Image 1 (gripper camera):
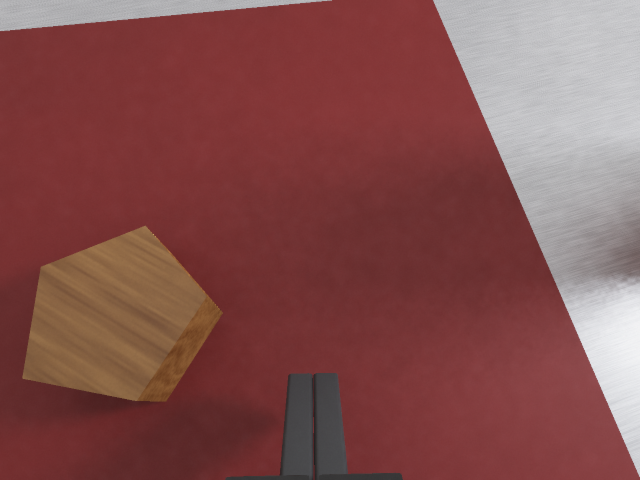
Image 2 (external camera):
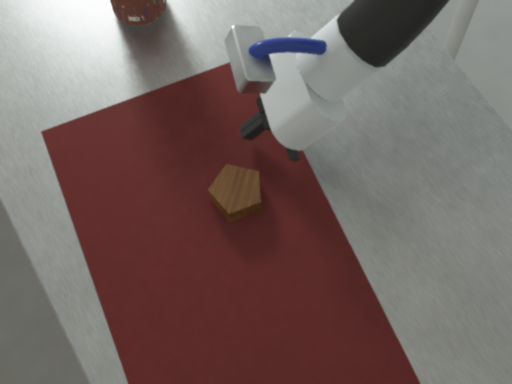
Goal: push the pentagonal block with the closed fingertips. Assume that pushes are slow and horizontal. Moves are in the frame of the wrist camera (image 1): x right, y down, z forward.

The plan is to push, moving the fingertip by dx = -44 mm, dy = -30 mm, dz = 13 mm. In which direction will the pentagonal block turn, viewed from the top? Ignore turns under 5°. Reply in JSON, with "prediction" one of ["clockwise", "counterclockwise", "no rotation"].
{"prediction": "counterclockwise"}

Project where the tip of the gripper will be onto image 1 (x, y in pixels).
(189, 289)

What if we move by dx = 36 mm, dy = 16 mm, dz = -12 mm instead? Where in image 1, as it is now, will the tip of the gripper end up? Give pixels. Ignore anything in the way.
(439, 463)
